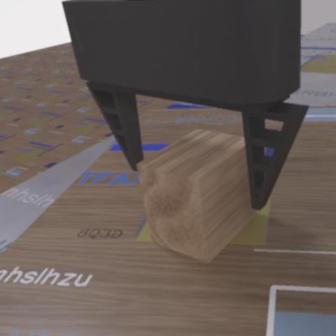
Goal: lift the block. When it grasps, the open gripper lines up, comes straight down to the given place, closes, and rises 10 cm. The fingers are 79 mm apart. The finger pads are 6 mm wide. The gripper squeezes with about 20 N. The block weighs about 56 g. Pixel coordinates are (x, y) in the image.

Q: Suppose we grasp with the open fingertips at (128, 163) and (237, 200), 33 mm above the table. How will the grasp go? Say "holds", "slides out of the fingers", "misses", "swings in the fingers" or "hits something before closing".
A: holds
